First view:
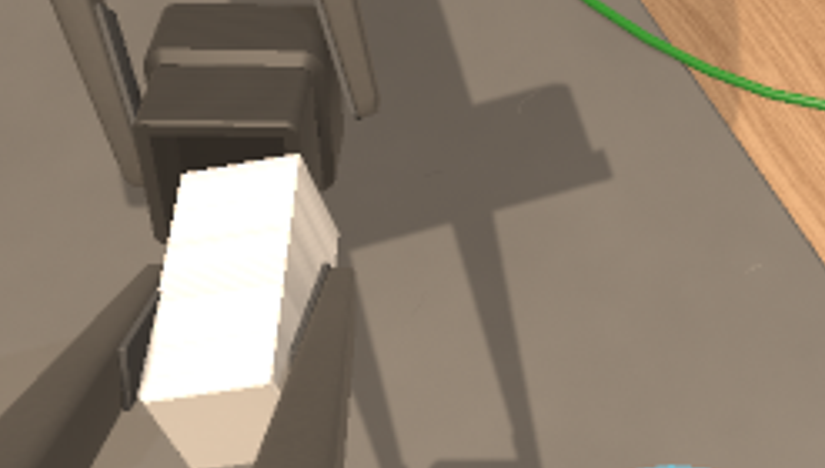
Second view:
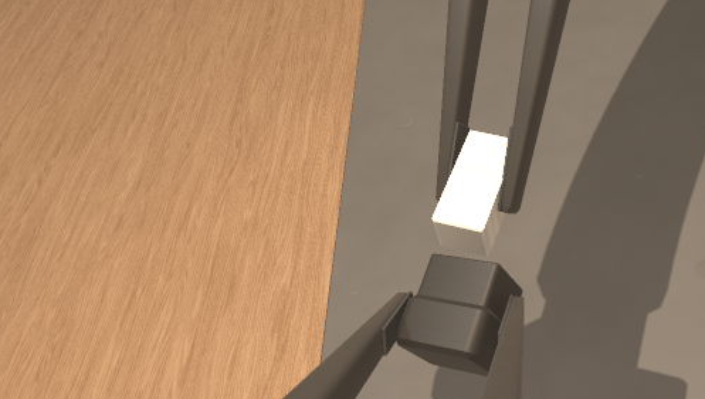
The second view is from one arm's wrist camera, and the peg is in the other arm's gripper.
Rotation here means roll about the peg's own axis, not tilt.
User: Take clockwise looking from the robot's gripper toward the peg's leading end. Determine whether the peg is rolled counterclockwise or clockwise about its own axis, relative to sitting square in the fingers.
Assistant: Counterclockwise
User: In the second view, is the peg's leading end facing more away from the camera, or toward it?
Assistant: Toward
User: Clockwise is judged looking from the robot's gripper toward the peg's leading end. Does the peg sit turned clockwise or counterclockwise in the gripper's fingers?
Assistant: Counterclockwise
